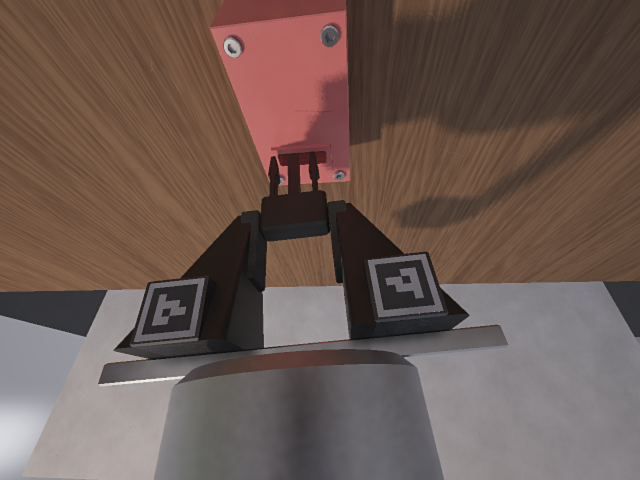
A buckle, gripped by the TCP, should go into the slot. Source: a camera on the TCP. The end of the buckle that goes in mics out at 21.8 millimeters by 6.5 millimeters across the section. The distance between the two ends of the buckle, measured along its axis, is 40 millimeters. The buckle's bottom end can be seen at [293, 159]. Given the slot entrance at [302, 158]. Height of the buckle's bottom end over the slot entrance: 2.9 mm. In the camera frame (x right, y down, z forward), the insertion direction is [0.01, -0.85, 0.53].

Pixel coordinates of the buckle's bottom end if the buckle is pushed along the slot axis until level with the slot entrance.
[294, 155]
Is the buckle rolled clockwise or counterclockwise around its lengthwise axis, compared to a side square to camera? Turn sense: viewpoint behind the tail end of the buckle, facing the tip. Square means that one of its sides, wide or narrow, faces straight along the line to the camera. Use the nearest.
counterclockwise
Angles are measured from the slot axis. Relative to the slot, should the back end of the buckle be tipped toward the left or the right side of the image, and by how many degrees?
Toward the left side, 5 degrees
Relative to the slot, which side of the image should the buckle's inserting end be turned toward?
Right
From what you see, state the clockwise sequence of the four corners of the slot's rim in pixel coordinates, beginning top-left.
[276, 154], [326, 150], [327, 163], [280, 166]
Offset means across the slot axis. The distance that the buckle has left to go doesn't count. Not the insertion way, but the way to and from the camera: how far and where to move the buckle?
1.5 mm farther from the camera
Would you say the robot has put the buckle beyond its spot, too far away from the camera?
No
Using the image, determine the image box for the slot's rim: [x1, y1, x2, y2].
[276, 150, 327, 166]
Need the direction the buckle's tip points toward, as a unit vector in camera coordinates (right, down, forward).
[-0.08, -0.84, 0.53]
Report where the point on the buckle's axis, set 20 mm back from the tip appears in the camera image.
[294, 192]
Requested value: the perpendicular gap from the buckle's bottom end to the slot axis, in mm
4.2
